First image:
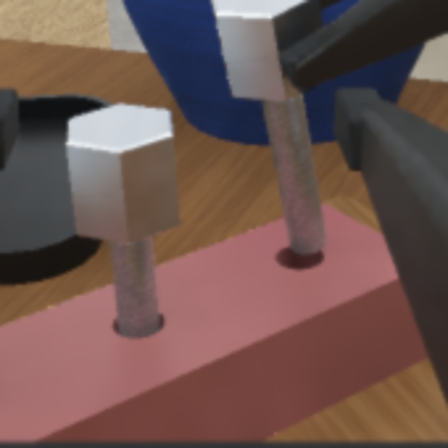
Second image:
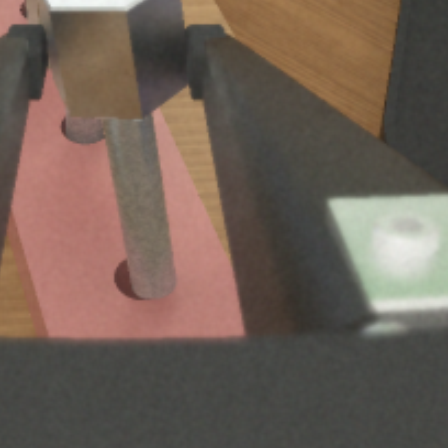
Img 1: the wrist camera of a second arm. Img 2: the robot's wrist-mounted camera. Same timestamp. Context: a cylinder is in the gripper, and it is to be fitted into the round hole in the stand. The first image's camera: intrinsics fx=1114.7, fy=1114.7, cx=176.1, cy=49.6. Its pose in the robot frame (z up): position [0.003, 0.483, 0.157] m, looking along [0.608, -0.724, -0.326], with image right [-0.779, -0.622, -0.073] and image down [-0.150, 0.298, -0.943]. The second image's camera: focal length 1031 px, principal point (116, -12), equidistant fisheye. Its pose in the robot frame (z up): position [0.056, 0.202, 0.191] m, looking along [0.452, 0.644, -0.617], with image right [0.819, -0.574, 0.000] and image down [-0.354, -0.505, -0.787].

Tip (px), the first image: (308, 241)
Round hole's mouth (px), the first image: (299, 257)
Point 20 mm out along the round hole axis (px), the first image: (296, 177)
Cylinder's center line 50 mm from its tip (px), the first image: (274, 56)
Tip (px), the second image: (154, 283)
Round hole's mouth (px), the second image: (142, 277)
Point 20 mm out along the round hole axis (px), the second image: (144, 211)
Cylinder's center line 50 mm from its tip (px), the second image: (118, 62)
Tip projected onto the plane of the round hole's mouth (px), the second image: (154, 289)
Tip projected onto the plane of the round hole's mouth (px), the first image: (308, 250)
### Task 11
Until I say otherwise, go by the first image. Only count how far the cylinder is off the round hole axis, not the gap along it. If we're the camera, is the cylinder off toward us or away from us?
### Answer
away from us
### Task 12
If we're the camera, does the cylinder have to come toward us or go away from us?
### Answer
toward us
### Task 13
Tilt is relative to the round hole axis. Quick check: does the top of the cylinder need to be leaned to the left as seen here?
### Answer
No.
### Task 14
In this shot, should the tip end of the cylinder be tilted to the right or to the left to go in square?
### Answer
It should be tilted to the left.
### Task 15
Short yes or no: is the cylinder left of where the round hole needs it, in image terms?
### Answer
No
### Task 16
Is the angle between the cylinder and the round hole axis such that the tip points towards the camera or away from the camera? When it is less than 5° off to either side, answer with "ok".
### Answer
Away
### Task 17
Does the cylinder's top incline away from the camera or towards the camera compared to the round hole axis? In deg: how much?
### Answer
Towards, 11.2°
